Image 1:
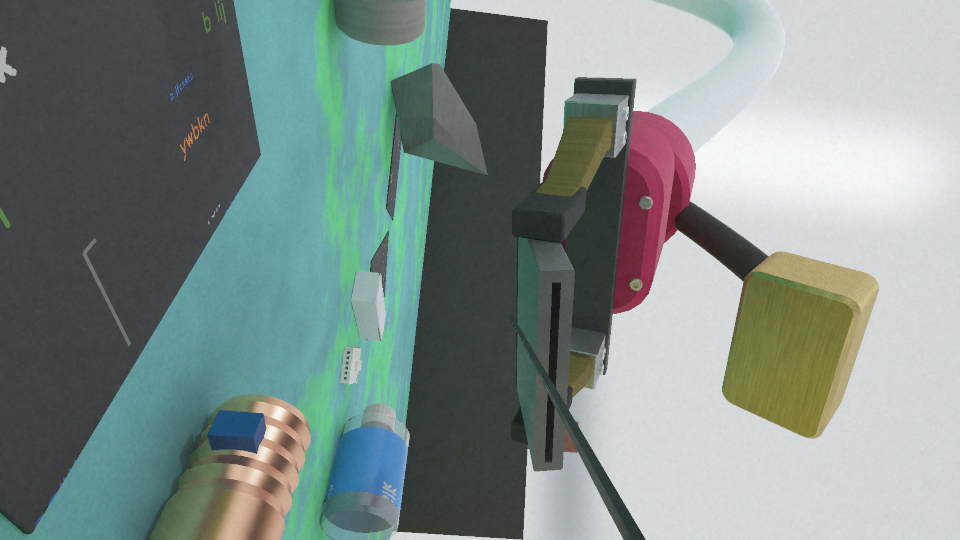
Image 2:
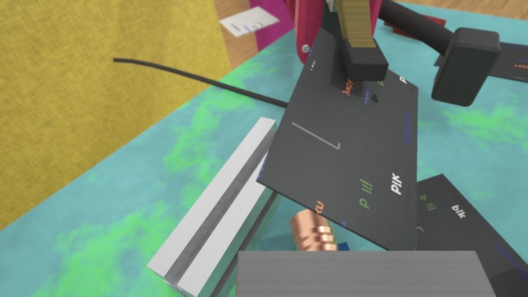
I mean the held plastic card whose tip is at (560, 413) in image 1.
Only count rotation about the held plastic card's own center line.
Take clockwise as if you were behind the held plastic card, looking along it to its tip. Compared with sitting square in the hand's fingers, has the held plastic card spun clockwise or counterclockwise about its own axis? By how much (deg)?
Counterclockwise, 27°

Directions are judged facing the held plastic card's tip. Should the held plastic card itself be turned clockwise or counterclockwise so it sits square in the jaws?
Counterclockwise

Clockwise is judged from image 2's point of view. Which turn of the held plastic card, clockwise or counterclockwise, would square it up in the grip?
Counterclockwise

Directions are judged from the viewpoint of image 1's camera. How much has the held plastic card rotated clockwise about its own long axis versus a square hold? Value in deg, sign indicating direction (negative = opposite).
-27

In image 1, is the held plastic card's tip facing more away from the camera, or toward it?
Away
